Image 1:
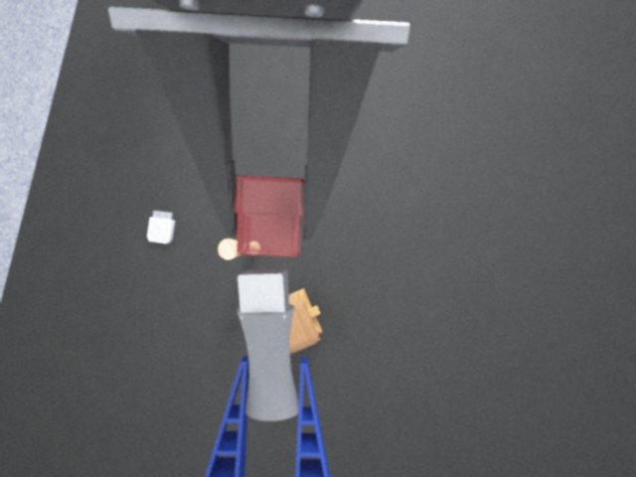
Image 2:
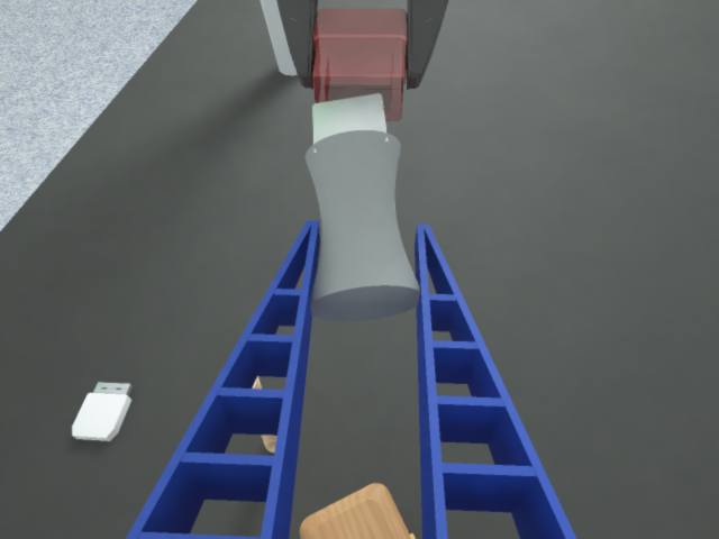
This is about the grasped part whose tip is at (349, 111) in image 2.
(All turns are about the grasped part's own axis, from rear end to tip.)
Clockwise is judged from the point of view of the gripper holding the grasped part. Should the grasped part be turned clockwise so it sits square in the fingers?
yes
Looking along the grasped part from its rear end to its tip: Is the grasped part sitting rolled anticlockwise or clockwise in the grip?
anticlockwise
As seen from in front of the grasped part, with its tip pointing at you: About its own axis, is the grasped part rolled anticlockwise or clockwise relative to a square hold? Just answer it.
clockwise
